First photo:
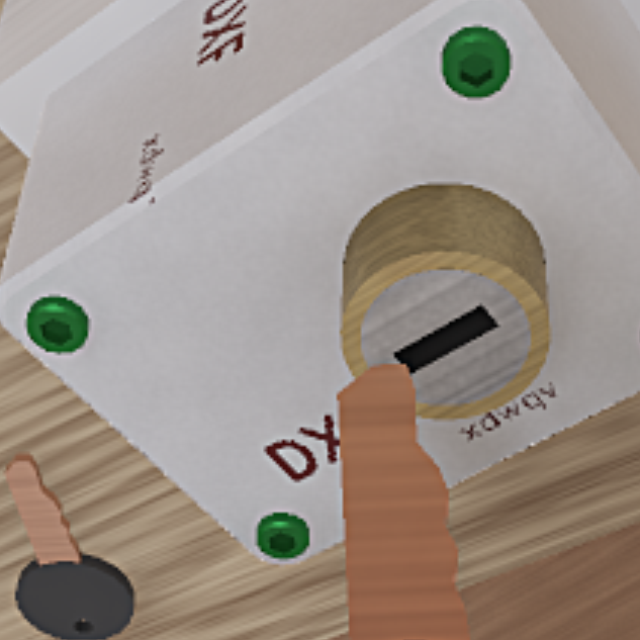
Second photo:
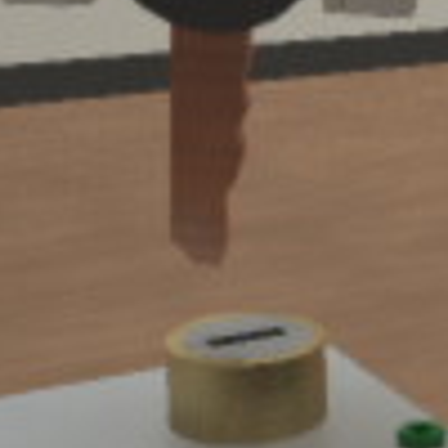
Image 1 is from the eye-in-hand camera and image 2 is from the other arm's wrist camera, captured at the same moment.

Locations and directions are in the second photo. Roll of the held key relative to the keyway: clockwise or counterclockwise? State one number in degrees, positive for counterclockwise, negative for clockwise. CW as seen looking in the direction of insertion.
-35

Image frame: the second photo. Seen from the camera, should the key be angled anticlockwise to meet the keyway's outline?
Yes

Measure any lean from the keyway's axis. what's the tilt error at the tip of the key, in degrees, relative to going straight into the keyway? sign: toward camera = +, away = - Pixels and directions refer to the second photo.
-7°

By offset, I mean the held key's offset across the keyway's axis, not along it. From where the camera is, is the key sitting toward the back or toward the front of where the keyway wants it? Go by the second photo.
back

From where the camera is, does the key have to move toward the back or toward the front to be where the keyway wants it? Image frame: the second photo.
front

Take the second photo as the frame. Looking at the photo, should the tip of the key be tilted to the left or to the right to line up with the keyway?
To the right.

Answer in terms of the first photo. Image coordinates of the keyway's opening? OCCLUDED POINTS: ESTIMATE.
(445, 339)

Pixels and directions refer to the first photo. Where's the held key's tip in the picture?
(389, 374)

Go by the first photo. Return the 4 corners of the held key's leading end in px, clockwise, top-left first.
(373, 365), (405, 363), (405, 383), (374, 384)

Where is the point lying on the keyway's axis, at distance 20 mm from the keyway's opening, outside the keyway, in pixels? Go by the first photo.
(448, 500)

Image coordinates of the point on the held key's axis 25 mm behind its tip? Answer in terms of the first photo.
(408, 618)

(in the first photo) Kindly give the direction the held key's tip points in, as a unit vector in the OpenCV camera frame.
[-0.07, -0.83, 0.55]

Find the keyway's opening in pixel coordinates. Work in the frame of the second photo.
(246, 337)

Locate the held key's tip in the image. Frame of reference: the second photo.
(210, 261)

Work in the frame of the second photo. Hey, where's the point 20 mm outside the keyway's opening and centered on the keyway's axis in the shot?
(241, 172)

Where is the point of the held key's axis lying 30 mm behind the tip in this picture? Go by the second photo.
(212, 15)

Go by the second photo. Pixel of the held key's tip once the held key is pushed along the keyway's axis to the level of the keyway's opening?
(212, 327)

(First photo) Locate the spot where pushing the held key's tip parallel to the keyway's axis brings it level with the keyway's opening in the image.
(390, 311)

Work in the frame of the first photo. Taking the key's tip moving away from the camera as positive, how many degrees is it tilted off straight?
-6°

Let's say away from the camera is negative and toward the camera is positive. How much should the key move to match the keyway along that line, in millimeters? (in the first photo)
-3.0 mm
